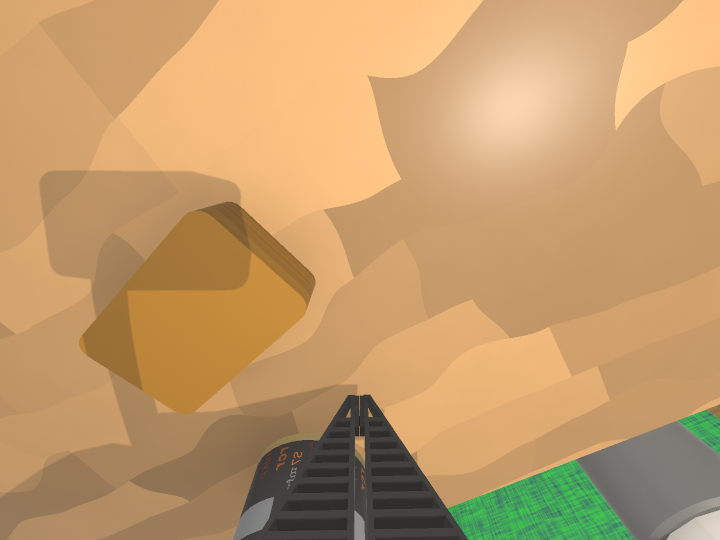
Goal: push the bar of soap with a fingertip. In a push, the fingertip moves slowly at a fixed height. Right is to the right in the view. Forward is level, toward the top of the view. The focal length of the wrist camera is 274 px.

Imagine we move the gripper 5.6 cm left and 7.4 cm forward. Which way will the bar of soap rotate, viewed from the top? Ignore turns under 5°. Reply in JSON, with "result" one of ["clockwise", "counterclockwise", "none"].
{"result": "counterclockwise"}

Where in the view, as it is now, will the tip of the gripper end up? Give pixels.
(234, 274)

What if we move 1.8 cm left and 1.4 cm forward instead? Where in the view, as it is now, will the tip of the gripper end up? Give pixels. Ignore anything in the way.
(325, 380)
